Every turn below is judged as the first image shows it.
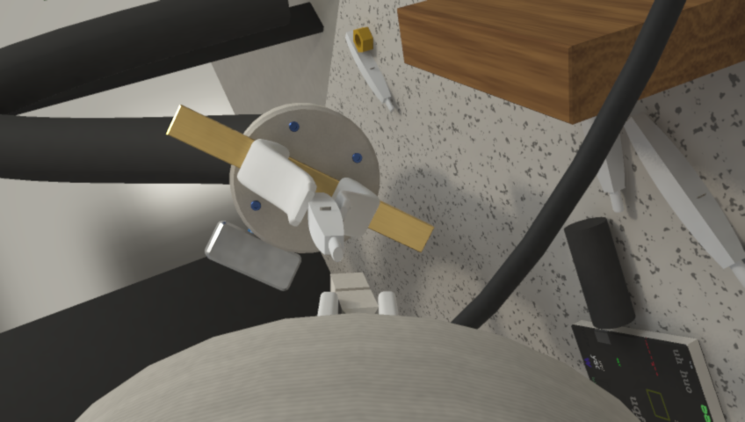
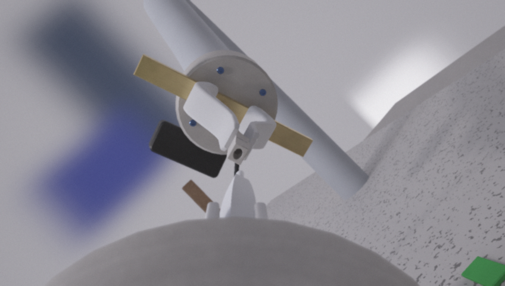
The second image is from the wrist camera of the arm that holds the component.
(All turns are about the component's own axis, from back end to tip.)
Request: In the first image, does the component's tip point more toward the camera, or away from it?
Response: toward

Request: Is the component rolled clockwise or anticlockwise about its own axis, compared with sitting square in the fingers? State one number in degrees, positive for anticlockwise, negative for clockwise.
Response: 27

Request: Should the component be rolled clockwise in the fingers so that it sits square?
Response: yes

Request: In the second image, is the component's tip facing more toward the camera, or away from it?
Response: away
